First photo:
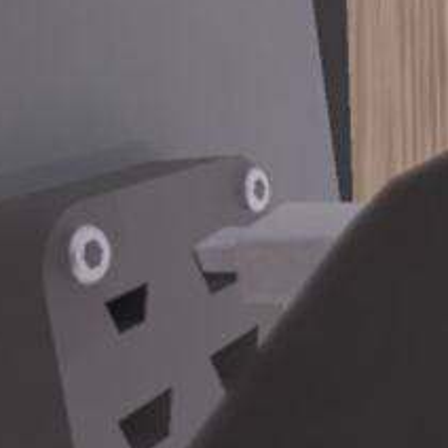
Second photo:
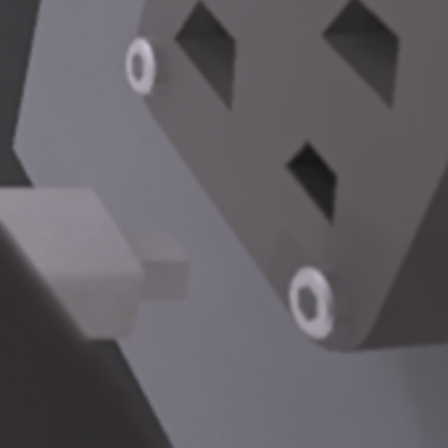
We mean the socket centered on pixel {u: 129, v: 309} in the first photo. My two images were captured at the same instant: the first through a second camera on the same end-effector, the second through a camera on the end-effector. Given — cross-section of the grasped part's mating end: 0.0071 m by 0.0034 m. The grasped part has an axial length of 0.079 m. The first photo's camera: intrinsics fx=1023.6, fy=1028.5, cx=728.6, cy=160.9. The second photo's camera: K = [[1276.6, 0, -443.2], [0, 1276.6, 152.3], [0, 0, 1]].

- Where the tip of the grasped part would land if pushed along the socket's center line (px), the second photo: [305, 249]
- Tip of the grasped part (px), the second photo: [175, 260]
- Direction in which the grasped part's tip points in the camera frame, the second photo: [1.00, 0.00, 0.01]
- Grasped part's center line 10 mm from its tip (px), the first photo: [299, 250]
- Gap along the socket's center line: 12.0 mm
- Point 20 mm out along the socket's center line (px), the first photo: [297, 298]

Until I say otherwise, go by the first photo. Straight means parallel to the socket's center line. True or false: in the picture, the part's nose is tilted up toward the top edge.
True

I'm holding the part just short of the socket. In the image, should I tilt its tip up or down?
Down
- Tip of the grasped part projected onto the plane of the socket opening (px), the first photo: [107, 258]

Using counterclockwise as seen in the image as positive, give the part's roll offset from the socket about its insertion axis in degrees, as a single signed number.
5

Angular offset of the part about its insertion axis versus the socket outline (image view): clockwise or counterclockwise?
counterclockwise
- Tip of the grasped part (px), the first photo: [210, 250]
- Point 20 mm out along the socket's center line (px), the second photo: [91, 195]
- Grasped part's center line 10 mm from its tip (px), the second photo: [66, 261]

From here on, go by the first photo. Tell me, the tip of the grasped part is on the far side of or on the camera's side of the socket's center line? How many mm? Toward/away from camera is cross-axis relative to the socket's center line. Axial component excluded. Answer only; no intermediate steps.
3.8 mm to the camera's side

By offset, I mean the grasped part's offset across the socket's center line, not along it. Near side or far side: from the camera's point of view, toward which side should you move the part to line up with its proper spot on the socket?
Far side
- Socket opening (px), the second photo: [314, 176]

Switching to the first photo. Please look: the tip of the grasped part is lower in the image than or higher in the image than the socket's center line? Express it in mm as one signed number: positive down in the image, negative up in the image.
-6.1

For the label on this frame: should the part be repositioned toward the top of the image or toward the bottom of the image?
Bottom

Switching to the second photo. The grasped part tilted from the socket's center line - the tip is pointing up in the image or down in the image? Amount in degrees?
5° down
